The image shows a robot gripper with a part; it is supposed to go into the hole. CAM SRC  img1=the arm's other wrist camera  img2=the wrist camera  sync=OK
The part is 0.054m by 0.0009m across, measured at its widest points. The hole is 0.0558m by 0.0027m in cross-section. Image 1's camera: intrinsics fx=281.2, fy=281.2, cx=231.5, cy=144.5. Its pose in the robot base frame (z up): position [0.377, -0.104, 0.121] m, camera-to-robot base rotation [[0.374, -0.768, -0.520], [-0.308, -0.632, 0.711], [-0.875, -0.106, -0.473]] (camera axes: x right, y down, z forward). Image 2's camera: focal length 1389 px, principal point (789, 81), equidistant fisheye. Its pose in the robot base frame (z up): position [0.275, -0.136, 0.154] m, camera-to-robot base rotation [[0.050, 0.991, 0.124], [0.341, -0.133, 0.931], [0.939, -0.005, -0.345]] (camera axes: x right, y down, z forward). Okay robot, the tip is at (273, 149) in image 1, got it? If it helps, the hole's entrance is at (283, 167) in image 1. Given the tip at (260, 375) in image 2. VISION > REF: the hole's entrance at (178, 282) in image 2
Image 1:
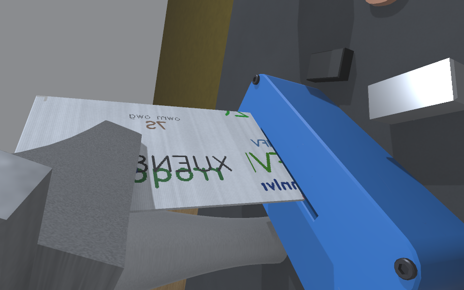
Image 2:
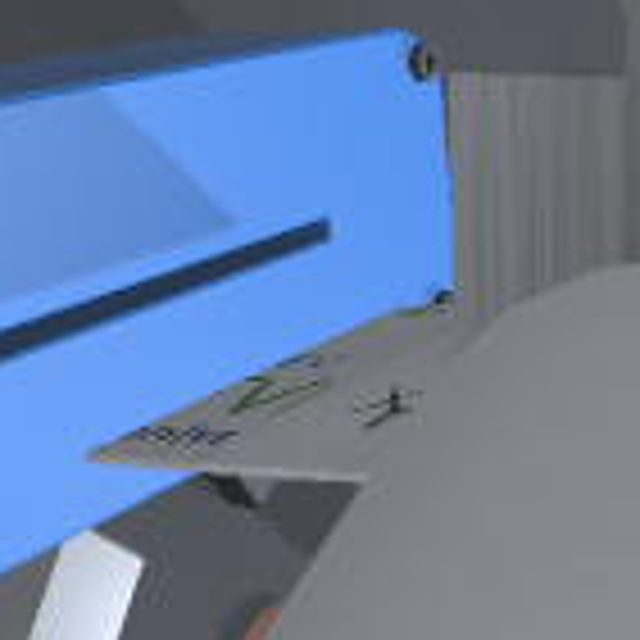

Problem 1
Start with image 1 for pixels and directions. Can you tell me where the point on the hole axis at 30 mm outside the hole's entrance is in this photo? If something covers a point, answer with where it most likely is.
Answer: (224, 162)
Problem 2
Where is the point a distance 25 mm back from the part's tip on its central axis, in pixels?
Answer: (216, 148)
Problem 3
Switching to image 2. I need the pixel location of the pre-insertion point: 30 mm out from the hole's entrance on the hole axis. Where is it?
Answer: (387, 304)
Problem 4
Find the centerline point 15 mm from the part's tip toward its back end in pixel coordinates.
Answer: (365, 375)
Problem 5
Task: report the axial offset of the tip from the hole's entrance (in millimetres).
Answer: 11 mm
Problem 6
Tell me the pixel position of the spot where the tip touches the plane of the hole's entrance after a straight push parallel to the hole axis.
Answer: (188, 363)
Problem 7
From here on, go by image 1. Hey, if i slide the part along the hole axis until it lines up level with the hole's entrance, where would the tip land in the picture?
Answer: (294, 152)
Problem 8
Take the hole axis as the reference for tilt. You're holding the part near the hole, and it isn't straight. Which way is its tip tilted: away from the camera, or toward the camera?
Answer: toward
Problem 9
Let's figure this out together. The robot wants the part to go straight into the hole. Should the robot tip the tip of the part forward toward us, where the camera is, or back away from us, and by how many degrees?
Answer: Back away from us, 4 degrees.
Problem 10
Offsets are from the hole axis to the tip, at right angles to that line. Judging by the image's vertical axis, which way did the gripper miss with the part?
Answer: Up
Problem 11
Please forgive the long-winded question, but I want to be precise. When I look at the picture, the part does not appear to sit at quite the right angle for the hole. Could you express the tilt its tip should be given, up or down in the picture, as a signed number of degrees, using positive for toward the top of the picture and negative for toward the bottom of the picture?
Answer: -5°
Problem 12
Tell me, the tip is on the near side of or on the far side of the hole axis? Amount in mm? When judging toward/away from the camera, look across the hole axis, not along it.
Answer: Near side, 6 mm
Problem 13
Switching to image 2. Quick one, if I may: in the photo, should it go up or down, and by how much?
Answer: Up, 9 mm
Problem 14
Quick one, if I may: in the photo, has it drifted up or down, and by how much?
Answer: Down, 9 mm
